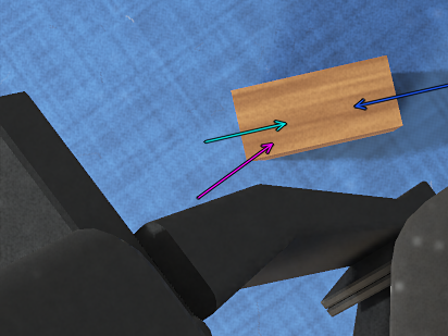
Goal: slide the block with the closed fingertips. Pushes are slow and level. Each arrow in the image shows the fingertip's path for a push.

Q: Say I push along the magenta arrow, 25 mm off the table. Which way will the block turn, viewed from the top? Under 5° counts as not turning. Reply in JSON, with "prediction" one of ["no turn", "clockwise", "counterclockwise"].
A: {"prediction": "no turn"}
